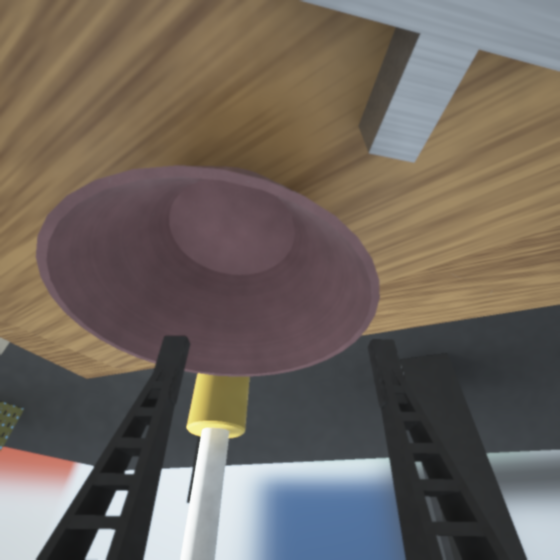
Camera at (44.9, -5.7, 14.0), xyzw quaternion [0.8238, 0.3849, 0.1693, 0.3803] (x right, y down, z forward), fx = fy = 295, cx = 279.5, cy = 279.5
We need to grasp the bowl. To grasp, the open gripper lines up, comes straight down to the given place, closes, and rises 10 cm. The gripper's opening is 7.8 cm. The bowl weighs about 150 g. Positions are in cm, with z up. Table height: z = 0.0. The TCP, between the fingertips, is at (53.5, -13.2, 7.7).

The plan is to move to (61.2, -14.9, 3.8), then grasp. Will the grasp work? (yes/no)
no

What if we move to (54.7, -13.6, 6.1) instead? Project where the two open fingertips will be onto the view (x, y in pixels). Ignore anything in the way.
(210, 322) and (366, 325)

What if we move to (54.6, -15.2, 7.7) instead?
(182, 361) and (341, 364)
